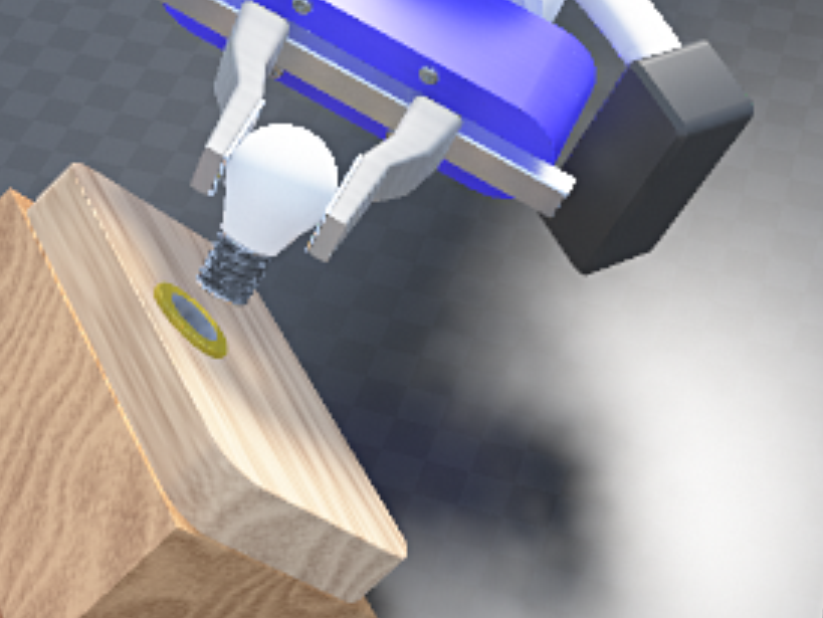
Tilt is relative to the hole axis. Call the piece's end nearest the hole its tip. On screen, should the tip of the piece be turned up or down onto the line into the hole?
up

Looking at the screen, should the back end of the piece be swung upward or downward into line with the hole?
downward

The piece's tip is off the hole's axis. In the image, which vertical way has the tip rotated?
Down
